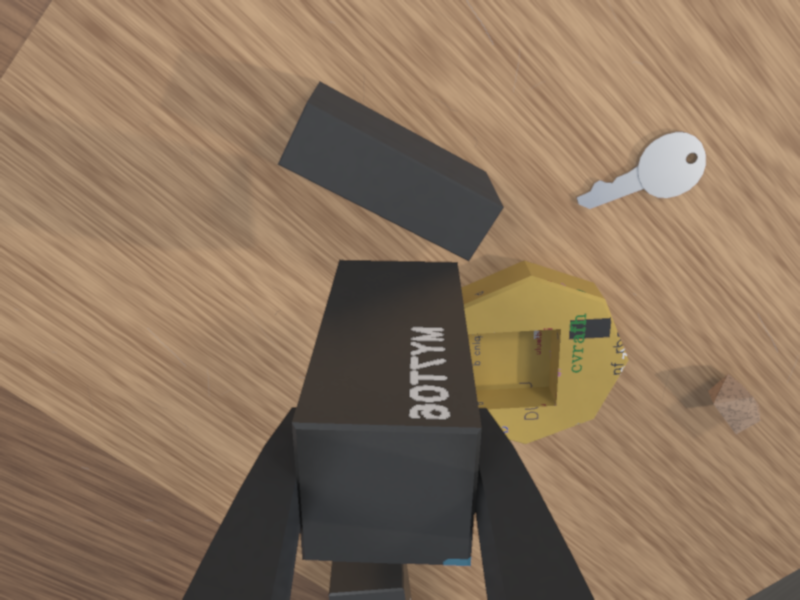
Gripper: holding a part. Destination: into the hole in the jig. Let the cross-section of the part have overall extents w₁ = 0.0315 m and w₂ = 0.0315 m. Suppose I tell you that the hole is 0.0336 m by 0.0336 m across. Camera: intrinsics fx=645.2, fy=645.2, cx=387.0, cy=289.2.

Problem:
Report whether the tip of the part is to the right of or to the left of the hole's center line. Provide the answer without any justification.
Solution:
left
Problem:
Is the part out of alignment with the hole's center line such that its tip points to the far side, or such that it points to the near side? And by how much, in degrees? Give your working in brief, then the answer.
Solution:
Tip at (397, 312)
50 mm back along its center line: (390, 422)
If it were straight, that would be at (401, 426)
The difference has a component of 5.4 px to the near side
At about 3.94 px/mm, that's 5.4 / 3.94 = 1.4 mm
Its rear end leans asin(1.4 / 50) = 2° that way, so its tip points to the far side
Answer: 2° to the far side
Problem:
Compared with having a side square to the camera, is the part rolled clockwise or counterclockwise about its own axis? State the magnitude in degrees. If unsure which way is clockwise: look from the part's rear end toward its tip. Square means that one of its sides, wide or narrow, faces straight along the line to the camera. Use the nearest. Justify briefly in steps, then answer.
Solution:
Across its tip, its midline runs from (343, 311) to (452, 313)
Square to the camera, that would run from (343, 308) to (451, 315)
So it's rolled about 3° counterclockwise
Answer: 3° counterclockwise
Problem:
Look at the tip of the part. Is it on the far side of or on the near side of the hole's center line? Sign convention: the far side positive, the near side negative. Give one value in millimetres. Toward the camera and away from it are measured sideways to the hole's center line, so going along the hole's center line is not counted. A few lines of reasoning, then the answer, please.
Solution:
Tip at (397, 312), hole at (512, 371)
Gap along the axis ≈ 42.9 mm
Pushed straight in, it lands at (395, 251)
Its miss has a component of 139.4 px to the near side
Scale that way ≈ 2.49 px/mm
Offset = 139.4 / 2.49 = 56.0 mm
Answer: -56.0
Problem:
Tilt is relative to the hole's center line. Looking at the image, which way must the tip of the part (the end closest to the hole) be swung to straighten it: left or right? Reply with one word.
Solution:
left
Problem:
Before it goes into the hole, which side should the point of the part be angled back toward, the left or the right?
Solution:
It should be angled back toward the left.
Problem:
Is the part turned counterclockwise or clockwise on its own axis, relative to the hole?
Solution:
clockwise
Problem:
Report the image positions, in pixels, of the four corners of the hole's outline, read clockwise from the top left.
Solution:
(466, 334), (561, 328), (556, 405), (467, 410)
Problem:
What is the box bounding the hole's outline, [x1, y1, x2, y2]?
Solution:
[466, 328, 561, 410]
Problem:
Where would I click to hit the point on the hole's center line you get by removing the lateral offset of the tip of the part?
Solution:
(537, 448)
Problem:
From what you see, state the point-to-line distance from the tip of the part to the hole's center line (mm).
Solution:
64.4
